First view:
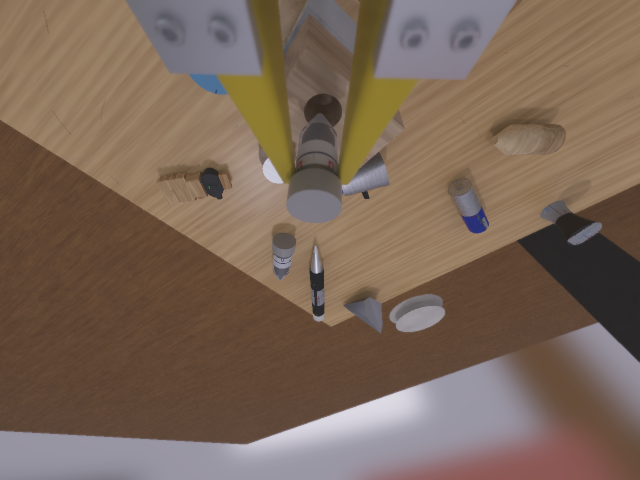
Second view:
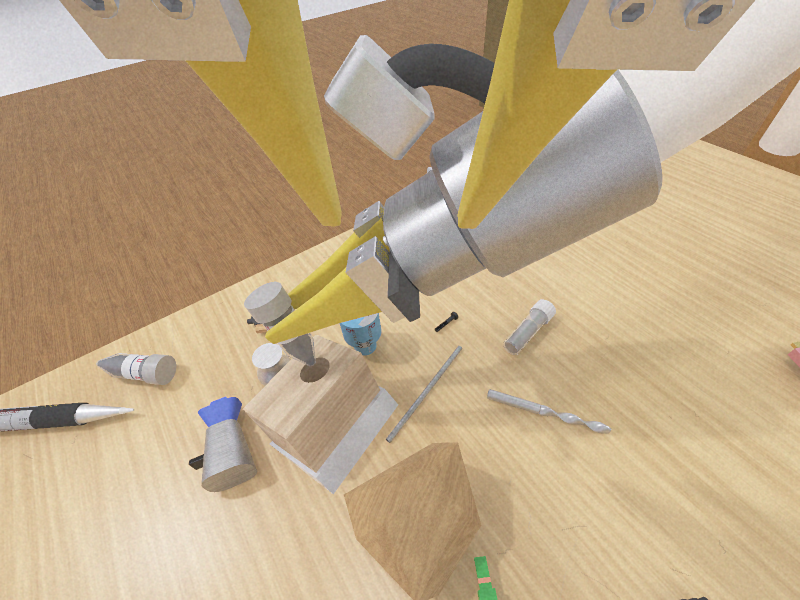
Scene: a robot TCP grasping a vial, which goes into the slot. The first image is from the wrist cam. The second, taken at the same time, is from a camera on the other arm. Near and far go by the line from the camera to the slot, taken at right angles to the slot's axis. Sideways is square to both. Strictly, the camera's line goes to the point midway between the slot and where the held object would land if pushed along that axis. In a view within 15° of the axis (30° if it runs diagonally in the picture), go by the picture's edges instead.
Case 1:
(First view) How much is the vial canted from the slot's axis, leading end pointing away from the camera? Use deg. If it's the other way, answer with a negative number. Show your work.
If it were straight, the vial would be seen about 32° from end-on
It's seen about 35° from end-on
Its rear end leans 35 - 32 = 3° farther from the camera, so its leading end points closer to the camera
Answer: -3
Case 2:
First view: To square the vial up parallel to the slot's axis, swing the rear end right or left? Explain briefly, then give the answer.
Leading end at (319, 117)
50 mm back along its center line: (315, 188)
If it were straight, that would be at (319, 182)
The difference has a component of 4.2 px left
At about 2.26 px/mm, that's 4.2 / 2.26 = 1.9 mm
Its rear end leans asin(1.9 / 50) = 2° that way, so its leading end points right
Answer: Right
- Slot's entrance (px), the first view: (323, 112)
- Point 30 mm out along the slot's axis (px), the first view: (323, 147)
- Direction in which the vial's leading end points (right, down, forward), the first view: [0.05, -0.86, 0.51]
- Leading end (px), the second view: (312, 363)
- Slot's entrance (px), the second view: (314, 369)
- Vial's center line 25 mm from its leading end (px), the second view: (293, 337)
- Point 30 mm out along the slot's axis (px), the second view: (295, 339)
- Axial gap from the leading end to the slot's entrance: 4.4 mm
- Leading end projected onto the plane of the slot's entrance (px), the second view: (315, 367)
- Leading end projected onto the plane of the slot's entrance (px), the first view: (319, 112)
